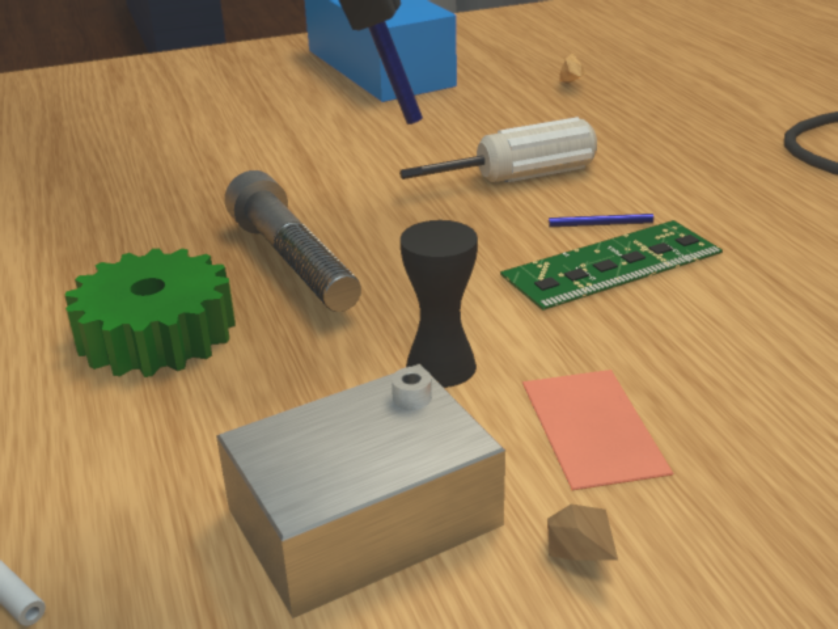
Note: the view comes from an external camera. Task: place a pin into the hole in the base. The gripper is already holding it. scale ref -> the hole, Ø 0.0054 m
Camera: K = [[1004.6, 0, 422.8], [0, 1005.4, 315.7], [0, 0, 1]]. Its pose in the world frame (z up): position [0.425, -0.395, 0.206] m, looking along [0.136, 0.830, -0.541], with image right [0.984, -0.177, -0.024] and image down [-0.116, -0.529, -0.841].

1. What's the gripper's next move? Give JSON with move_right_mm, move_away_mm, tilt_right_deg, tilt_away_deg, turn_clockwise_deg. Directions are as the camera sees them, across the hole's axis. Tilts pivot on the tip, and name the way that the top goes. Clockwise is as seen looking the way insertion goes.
{"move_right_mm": -3.2, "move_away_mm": 0.8, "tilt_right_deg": 19, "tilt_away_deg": -7, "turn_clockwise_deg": 0}

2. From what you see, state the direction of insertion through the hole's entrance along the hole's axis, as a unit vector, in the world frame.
[0.00, 0.00, -1.00]

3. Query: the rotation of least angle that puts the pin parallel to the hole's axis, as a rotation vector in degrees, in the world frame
[9, 18, 0]

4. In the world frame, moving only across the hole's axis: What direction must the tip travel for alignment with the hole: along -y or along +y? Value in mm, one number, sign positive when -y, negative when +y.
-1.3

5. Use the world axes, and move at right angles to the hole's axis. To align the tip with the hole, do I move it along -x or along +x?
-x

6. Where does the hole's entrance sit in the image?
(411, 378)

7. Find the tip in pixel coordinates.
(414, 120)

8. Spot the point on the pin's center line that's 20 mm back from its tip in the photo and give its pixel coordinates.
(384, 42)

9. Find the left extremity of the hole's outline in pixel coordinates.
(401, 378)

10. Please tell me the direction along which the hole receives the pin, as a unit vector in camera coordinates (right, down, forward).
[0.02, 0.84, 0.54]

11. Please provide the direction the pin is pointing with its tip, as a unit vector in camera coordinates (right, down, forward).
[0.36, 0.83, 0.42]

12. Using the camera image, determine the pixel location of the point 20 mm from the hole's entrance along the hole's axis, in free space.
(409, 319)

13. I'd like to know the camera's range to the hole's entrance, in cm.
28.8 cm

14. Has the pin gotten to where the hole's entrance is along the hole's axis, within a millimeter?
no

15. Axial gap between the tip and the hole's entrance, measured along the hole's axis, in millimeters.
78.2 mm

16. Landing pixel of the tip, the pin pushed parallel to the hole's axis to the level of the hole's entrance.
(422, 379)

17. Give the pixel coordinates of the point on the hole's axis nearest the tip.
(401, 120)

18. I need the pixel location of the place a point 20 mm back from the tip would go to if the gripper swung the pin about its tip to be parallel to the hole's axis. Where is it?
(412, 39)

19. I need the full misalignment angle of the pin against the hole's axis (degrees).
20°
